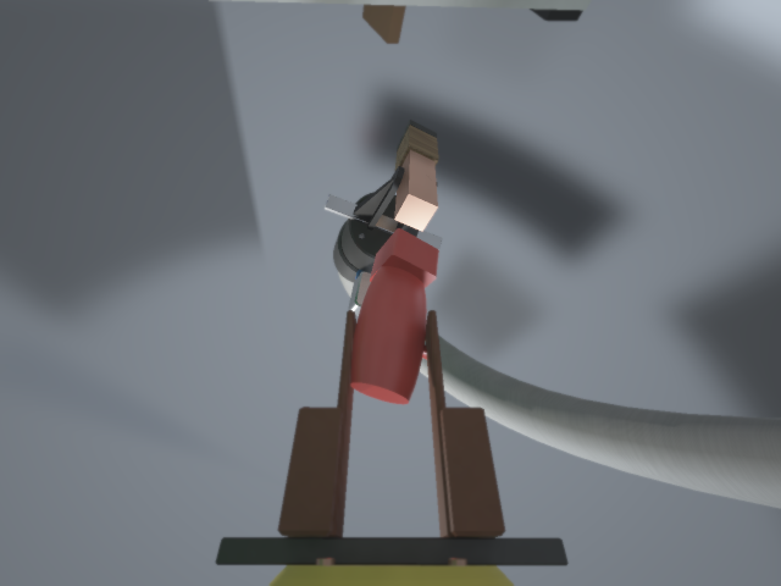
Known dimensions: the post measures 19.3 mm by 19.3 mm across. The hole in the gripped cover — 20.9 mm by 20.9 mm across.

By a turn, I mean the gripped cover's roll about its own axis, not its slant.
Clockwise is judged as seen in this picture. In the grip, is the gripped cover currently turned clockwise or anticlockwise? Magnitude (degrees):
Clockwise, 29°
